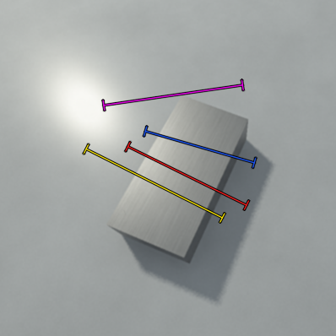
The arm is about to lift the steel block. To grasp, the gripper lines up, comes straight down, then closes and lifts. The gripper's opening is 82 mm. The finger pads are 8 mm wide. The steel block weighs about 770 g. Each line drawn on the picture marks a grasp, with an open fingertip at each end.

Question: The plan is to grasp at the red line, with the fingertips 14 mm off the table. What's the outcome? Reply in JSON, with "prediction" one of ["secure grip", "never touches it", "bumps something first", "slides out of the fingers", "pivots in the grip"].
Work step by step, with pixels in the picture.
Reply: Open fingertips: [127, 146] and [246, 205]
Way in: clear.
The fingers overlap it by 10 mm from their tips.
Width at the pads: 45 mm
Once gripped, the pads press on it about 5° from head-on.
Weight: about 770 g
Center of mass: [185, 176], 1 mm horizontally from the middle of where it's gripped
The pads can hold that.
Answer: {"prediction": "secure grip"}
